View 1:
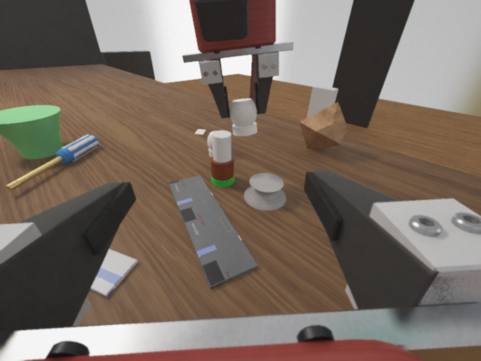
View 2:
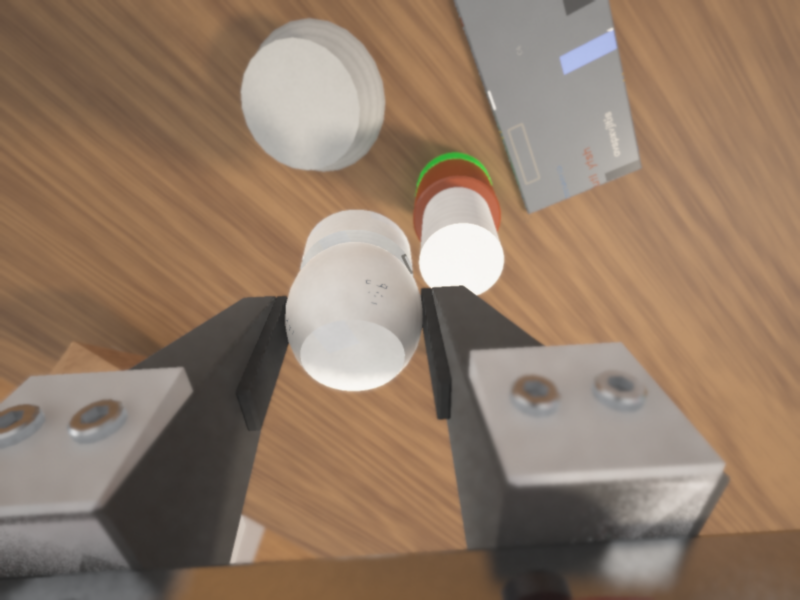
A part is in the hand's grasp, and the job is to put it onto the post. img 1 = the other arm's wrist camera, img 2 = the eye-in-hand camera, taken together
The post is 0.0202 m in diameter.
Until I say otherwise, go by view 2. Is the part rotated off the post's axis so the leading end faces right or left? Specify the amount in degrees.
left, 8°
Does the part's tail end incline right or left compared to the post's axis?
right
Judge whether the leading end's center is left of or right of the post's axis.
left
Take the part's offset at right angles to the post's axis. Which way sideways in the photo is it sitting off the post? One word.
left
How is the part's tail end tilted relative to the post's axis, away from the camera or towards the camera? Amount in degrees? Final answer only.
away, 7°
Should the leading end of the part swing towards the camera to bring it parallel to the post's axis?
no
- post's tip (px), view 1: (221, 134)
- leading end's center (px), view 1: (245, 133)
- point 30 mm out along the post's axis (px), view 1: (220, 105)
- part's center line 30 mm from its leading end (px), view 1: (242, 102)
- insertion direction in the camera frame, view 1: [-0.02, 0.83, 0.56]
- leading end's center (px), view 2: (358, 256)
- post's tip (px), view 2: (461, 262)
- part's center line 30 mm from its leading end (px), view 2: (353, 347)
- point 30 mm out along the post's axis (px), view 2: (469, 336)
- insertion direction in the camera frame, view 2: [0.09, -0.52, 0.85]
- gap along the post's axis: 2.5 mm
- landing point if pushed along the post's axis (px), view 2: (360, 252)
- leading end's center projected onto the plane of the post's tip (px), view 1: (245, 135)
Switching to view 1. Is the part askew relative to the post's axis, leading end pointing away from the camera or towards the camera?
towards
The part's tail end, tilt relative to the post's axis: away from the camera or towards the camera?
away
